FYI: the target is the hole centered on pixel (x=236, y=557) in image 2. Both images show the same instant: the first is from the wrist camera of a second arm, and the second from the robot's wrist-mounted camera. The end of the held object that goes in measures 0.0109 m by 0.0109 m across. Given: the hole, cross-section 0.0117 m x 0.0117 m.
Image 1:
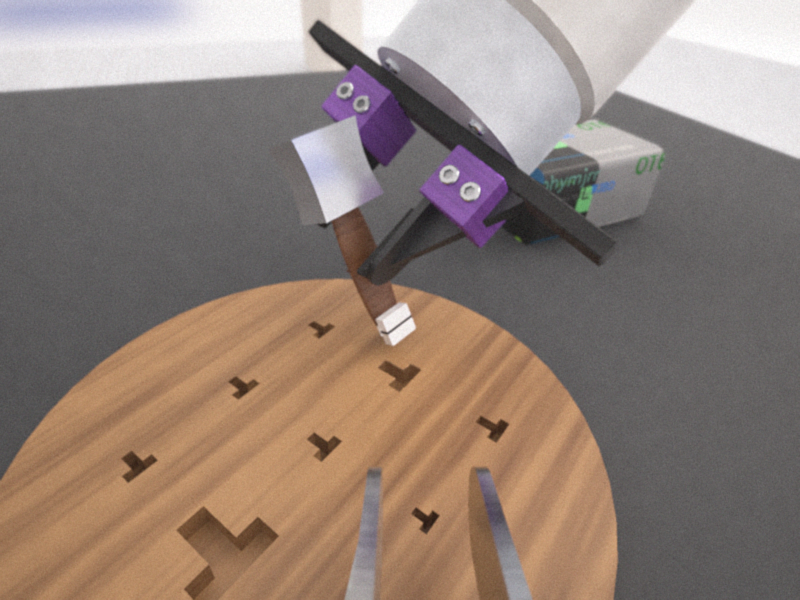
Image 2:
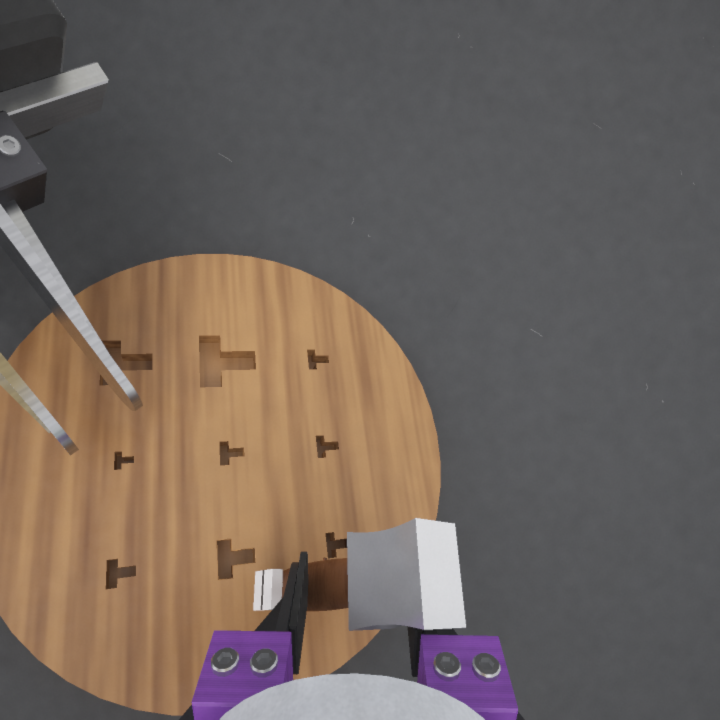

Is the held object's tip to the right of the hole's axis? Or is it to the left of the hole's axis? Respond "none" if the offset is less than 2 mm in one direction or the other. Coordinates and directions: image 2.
Right
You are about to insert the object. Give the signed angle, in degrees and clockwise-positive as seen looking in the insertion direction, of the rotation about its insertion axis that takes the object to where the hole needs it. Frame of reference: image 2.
-8°
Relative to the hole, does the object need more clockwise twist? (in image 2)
No.
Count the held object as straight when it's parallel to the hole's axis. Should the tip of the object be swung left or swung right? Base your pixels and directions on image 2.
It should be swung right.
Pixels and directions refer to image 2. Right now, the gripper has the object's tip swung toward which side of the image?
Left
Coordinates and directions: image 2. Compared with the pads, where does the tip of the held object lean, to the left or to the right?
Left
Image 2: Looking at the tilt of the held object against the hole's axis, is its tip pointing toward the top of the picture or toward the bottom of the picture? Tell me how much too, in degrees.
Down, 4°
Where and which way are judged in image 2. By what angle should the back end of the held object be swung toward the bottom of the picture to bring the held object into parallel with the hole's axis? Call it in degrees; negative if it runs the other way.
4
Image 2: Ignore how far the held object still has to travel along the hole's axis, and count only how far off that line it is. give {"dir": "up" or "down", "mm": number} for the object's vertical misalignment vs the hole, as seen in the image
{"dir": "down", "mm": 10}
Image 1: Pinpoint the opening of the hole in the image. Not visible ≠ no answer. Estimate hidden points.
[395, 371]
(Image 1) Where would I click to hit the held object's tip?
[394, 335]
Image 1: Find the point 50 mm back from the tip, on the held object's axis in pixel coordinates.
[337, 195]
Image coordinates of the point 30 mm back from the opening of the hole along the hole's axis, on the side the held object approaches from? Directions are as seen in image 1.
[398, 297]
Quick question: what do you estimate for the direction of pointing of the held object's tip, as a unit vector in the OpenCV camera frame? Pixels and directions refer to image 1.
[0.34, 0.88, 0.34]
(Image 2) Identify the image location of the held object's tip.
[268, 590]
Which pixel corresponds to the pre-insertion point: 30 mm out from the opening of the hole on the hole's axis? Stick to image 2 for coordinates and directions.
[245, 554]
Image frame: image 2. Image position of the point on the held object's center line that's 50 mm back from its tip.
[380, 578]
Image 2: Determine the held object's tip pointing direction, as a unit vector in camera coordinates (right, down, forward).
[-0.68, 0.35, 0.65]
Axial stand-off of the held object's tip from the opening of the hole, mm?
3 mm
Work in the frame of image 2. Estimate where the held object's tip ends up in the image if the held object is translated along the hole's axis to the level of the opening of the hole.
[267, 590]
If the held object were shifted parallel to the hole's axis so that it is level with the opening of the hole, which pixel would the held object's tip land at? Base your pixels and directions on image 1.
[394, 340]
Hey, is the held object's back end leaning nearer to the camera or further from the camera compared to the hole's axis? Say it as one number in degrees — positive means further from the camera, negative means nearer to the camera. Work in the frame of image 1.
15
